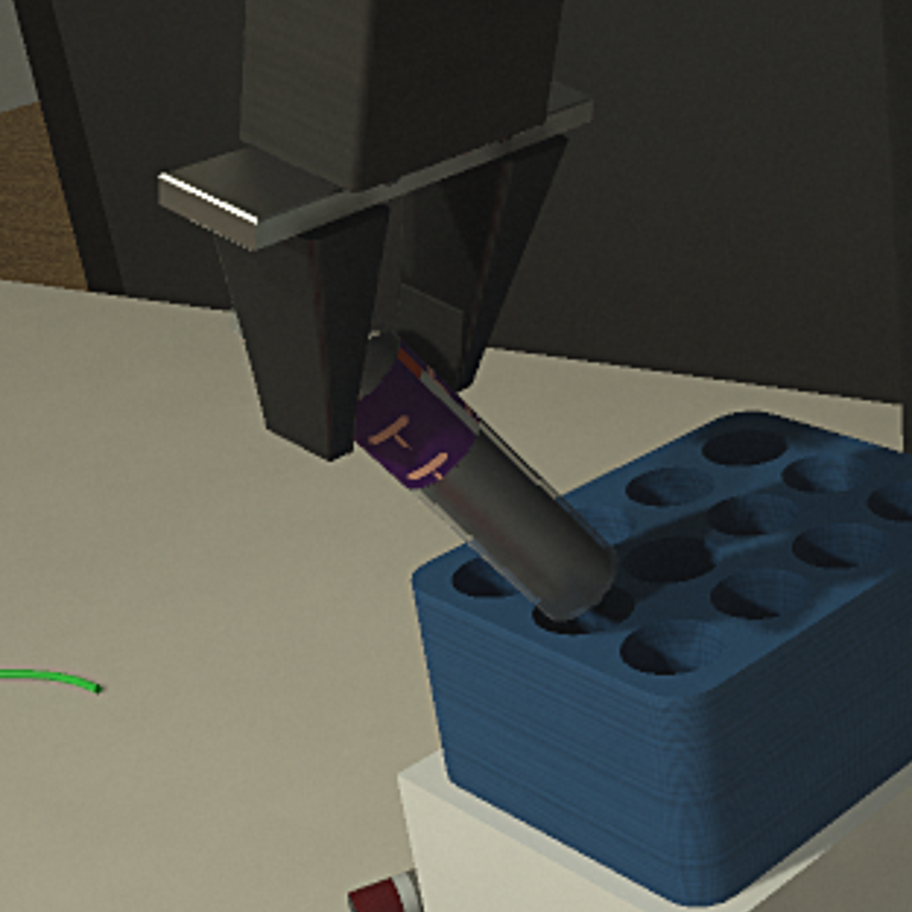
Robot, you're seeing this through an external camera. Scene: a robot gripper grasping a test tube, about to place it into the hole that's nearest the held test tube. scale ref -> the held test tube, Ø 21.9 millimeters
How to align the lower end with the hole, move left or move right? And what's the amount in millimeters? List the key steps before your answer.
Lower end at [583, 584], hole at [583, 608]
Gap along the axis ≈ 6.5 mm
Pushed straight in, it lands at [586, 609]
Its miss has a component of 3.1 px right
Scale that way ≈ 4.31 px/mm
Offset = 3.1 / 4.31 = 0.7 mm
Answer: 0.7 mm left

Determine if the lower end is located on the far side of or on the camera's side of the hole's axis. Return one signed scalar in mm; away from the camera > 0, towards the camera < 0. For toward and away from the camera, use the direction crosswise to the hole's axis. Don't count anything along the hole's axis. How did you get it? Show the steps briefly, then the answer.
Lower end at [583, 584], hole at [583, 608]
Gap along the axis ≈ 6.5 mm
Pushed straight in, it lands at [586, 609]
Its miss has a component of 1.0 px towards the camera
Scale that way ≈ 2.08 px/mm
Offset = 1.0 / 2.08 = 0.5 mm
Answer: -0.5

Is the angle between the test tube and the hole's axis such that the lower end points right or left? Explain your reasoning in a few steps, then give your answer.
Lower end at [583, 584]
50 mm back along its center line: [440, 449]
If it were straight, that would be at [557, 385]
The difference has a component of 123.8 px left
At about 4.68 px/mm, that's 123.8 / 4.68 = 26.5 mm
Its top leans asin(26.5 / 50) = 32° that way, so its lower end points right
Answer: Right

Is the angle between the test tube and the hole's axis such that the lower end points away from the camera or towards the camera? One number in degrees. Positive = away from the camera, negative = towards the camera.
11
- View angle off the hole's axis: 61 deg
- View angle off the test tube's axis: 58 deg
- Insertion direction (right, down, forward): [0.05, 0.88, 0.47]
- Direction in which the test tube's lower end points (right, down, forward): [0.53, 0.59, 0.60]
